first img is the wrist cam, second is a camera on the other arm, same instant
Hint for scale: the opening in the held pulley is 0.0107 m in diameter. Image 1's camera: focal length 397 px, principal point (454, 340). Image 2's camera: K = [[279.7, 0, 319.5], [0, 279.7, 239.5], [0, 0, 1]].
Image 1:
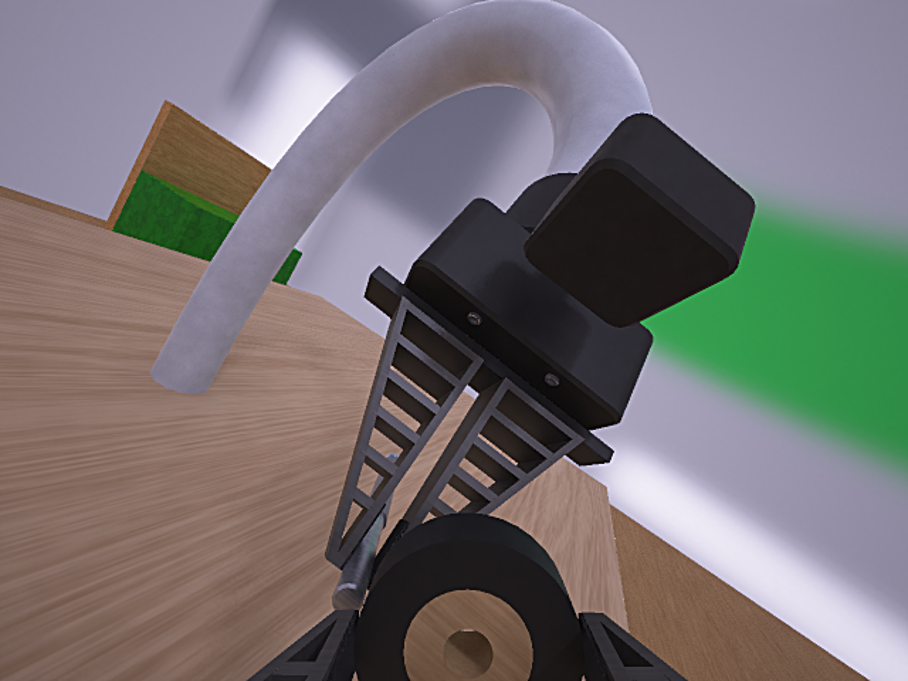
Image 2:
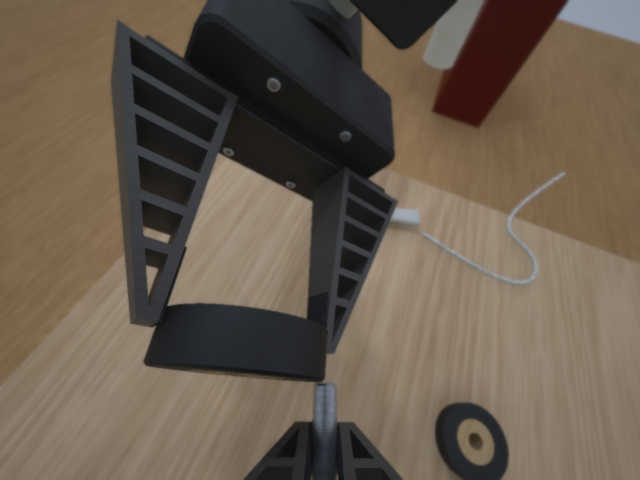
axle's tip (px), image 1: (347, 601)
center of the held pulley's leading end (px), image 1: (467, 610)
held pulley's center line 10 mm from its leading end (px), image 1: (467, 640)
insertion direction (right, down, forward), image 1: [-0.06, 0.03, 1.00]
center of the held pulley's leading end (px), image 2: (238, 374)
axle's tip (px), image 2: (325, 382)
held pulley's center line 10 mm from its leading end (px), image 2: (245, 338)
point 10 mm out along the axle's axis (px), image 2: (325, 350)
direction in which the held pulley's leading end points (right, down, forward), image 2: [-0.08, 0.88, -0.47]
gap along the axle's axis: 2.6 mm
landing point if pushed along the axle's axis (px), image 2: (237, 385)
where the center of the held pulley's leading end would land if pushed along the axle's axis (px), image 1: (466, 603)
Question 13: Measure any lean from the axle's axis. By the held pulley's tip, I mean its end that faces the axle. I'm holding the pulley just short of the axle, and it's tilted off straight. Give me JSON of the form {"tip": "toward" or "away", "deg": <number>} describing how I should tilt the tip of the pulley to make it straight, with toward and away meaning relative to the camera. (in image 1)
{"tip": "away", "deg": 3}
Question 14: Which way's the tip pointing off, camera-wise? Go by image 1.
Toward the camera.
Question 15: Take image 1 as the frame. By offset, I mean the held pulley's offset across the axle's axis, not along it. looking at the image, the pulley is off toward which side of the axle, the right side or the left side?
the right side
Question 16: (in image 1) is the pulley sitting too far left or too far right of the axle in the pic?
too far right
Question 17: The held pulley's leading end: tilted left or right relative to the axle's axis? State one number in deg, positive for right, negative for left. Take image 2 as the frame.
-4
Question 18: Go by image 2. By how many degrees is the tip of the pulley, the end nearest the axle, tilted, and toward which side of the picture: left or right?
4° to the left
